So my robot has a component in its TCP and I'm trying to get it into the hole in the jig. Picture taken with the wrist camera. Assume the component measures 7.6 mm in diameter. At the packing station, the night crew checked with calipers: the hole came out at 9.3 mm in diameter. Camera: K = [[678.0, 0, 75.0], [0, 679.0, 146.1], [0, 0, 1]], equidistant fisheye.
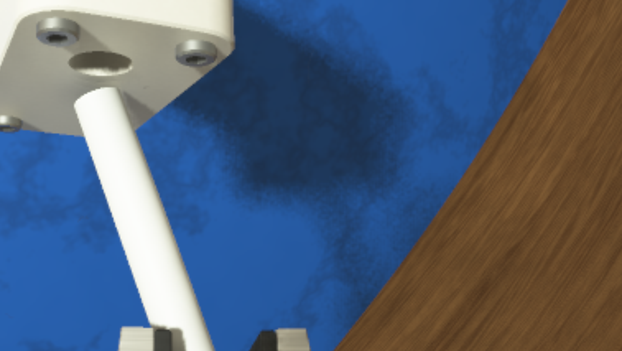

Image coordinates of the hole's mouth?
(100, 64)
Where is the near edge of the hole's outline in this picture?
(101, 51)
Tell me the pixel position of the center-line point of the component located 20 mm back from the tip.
(140, 217)
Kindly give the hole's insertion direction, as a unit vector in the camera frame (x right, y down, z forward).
[0.05, -0.97, 0.26]
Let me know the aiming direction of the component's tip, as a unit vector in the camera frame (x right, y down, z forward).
[-0.31, -0.90, 0.30]
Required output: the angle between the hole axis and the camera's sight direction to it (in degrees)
68
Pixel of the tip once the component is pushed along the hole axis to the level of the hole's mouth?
(97, 89)
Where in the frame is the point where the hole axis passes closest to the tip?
(100, 73)
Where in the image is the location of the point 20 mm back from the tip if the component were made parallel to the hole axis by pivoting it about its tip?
(92, 225)
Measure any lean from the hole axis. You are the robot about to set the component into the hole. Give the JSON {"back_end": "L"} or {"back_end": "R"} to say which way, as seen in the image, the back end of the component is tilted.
{"back_end": "R"}
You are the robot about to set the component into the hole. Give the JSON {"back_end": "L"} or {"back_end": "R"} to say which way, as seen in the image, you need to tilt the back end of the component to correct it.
{"back_end": "L"}
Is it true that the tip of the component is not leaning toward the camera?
Yes
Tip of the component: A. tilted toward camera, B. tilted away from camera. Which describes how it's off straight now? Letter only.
B
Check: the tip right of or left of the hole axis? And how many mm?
0 mm
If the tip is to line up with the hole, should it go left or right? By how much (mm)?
0 mm
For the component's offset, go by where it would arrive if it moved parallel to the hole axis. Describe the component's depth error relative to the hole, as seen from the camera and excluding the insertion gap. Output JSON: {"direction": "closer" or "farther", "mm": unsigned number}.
{"direction": "farther", "mm": 11}
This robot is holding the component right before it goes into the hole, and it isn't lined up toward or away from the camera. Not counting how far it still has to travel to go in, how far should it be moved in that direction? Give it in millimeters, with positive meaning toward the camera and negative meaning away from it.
+11 mm
